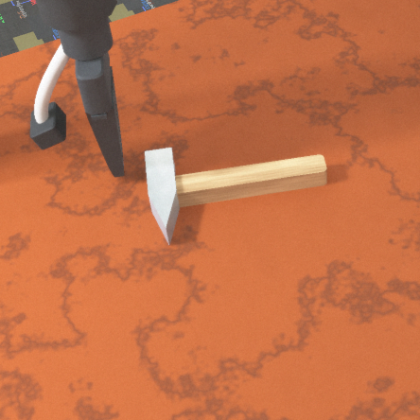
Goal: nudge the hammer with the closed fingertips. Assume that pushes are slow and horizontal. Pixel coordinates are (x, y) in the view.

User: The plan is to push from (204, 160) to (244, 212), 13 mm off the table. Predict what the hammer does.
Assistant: It slides, and turns clockwise by about 45° (seen from above).
